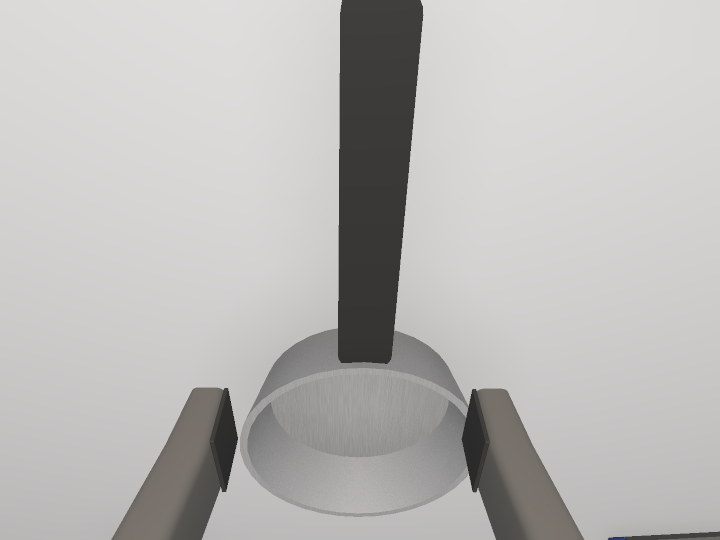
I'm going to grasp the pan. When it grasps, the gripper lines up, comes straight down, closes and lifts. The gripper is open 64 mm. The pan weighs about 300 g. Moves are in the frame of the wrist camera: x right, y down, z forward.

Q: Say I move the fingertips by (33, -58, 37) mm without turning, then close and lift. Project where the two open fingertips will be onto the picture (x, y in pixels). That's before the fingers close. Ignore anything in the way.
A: (355, 215) and (538, 217)

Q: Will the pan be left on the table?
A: Yes
